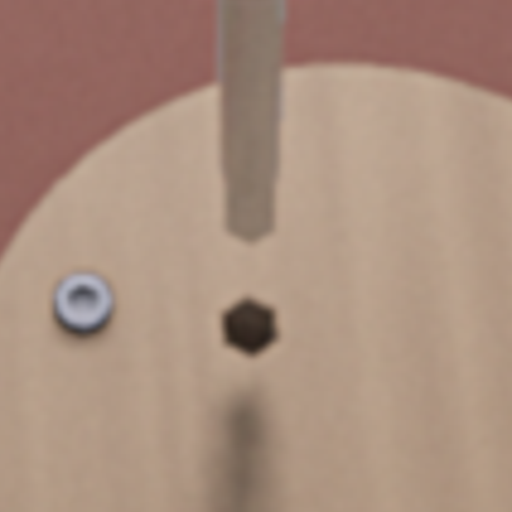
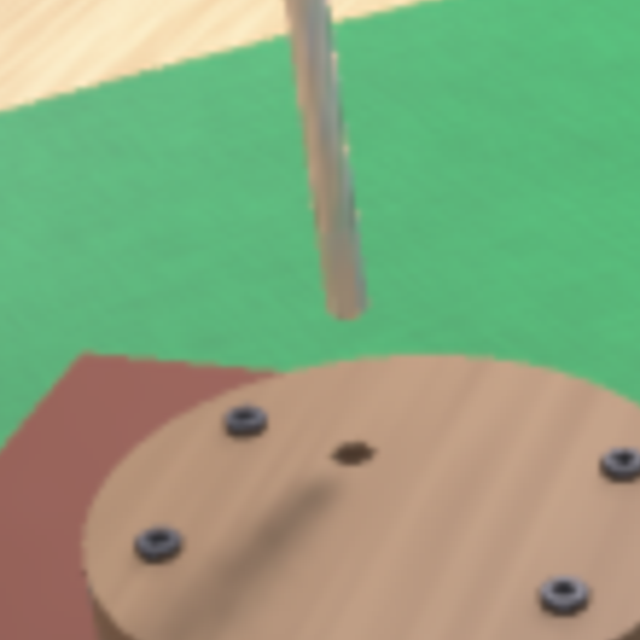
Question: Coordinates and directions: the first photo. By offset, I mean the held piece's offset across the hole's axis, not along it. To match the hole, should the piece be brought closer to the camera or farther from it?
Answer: Closer
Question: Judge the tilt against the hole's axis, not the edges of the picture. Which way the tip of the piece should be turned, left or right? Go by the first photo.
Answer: It should be turned to the left.
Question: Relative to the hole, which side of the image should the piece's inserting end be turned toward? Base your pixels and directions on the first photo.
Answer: Left
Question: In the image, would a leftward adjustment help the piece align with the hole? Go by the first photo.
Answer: No
